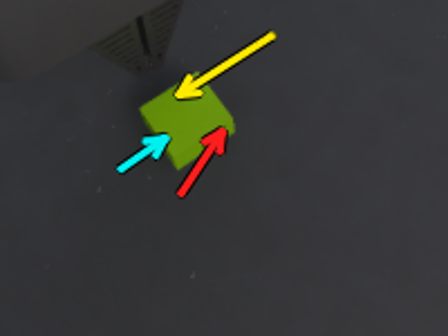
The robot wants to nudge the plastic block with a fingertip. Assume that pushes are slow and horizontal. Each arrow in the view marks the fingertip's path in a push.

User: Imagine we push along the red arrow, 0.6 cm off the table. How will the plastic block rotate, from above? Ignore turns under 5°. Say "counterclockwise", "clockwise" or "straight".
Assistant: counterclockwise
